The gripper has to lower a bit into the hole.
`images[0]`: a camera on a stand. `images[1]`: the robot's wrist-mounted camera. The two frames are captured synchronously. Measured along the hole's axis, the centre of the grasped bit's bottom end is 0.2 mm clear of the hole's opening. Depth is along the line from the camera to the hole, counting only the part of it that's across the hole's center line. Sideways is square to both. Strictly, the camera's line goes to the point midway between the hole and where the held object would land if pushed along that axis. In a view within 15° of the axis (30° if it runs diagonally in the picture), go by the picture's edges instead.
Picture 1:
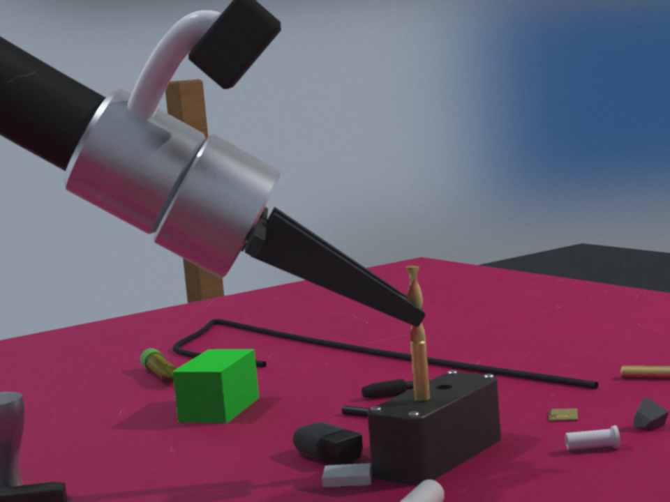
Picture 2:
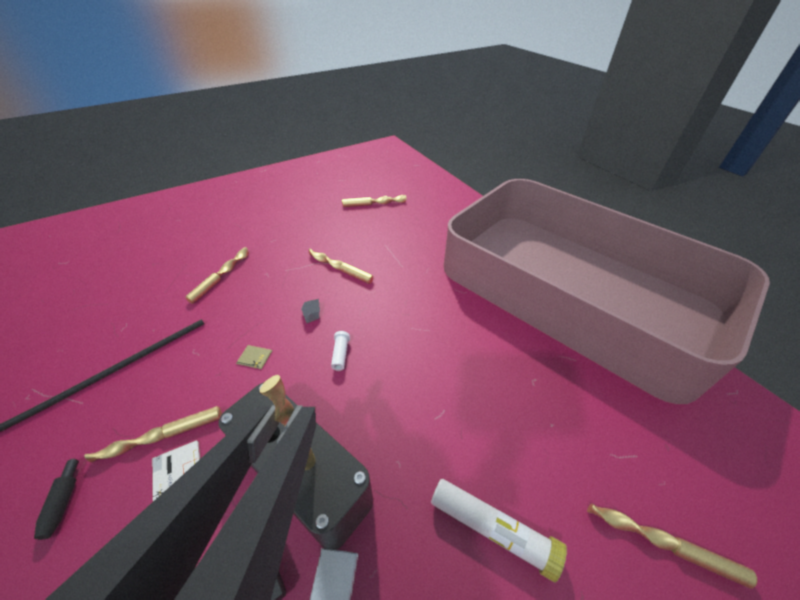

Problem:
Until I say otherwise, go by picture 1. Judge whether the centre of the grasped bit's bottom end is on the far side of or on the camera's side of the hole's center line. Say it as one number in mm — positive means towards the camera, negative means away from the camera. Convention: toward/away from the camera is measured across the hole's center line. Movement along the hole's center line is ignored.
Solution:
22.6
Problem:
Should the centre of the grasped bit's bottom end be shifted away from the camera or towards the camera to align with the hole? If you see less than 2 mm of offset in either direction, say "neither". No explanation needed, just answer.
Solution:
away
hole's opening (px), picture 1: (443, 387)
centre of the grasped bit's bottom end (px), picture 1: (422, 400)
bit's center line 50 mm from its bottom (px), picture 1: (415, 307)
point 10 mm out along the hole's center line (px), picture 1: (442, 369)
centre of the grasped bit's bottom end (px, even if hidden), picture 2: (307, 462)
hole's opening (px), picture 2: (270, 433)
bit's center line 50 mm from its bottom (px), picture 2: (283, 413)
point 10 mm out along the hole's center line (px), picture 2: (265, 425)
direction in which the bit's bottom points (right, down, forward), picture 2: [0.00, 0.70, 0.71]
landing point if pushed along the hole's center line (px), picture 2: (307, 462)
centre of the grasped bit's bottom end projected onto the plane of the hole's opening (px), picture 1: (422, 400)
